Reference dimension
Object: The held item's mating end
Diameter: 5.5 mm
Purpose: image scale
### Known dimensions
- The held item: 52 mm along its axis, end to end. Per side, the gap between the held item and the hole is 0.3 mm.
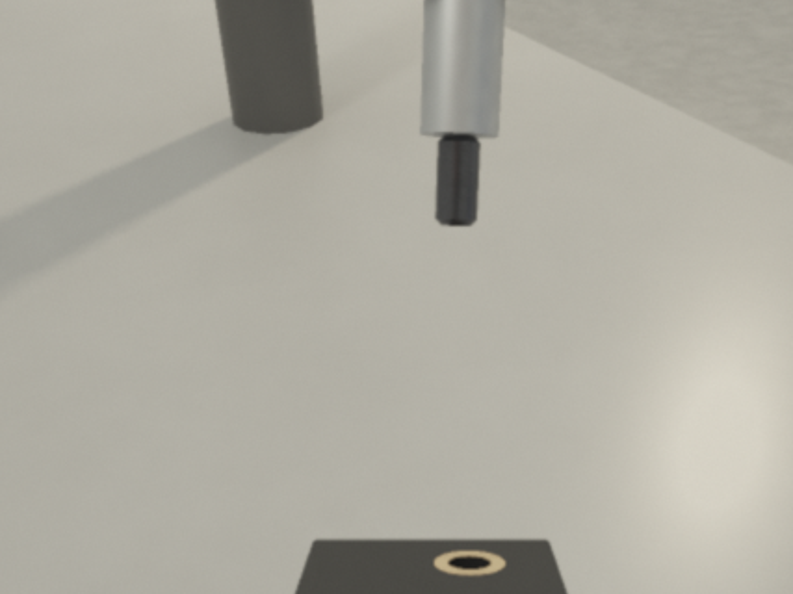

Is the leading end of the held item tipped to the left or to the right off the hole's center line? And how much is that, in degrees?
left, 2 deg

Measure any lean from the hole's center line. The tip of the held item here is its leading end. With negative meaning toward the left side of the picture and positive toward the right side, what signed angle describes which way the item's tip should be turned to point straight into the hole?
+2°

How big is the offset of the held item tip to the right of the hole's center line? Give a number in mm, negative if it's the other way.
-2.3

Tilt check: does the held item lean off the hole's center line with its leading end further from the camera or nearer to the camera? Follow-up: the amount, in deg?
nearer, 1 deg

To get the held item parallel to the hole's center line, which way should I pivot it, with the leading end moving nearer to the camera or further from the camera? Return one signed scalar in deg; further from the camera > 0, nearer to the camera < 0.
1

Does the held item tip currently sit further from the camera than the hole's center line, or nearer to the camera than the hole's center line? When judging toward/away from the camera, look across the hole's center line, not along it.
further
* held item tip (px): (455, 226)
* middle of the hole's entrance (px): (469, 562)
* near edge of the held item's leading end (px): (455, 226)
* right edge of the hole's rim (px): (491, 563)
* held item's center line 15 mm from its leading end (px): (460, 101)
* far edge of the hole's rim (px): (469, 555)
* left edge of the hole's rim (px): (447, 562)
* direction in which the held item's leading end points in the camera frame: [-0.03, 0.96, 0.29]
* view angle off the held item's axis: 90 deg

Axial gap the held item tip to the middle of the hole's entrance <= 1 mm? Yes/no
no
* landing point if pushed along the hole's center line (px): (453, 552)
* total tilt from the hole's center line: 2 deg
